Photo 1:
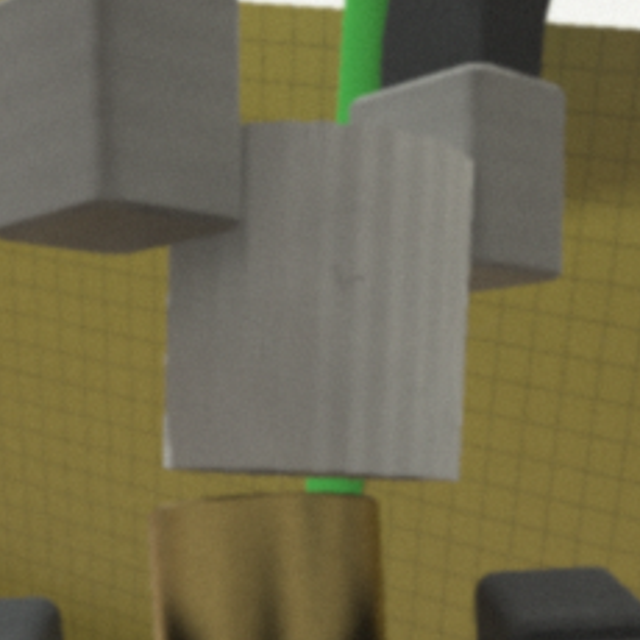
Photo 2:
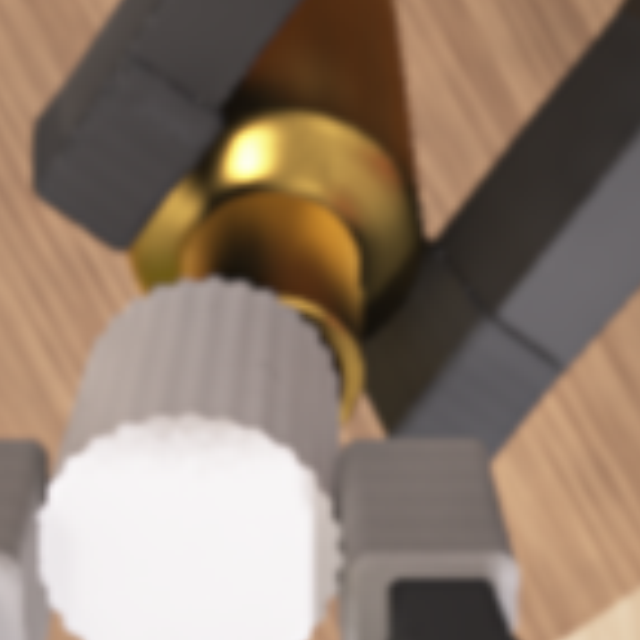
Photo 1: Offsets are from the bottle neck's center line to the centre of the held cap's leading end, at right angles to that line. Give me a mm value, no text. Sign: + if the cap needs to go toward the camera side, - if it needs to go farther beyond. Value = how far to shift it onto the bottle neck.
3.0
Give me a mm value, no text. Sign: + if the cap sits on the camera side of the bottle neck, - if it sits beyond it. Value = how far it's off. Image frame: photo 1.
-3.0
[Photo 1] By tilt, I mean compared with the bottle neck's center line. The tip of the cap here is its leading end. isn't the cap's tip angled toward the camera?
no
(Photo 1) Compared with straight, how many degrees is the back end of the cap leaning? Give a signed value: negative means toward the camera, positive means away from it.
-6°
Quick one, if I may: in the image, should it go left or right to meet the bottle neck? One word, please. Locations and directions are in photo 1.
left
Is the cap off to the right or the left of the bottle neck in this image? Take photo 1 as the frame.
The right
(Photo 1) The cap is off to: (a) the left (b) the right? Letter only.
b
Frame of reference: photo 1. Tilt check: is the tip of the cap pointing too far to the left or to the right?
left
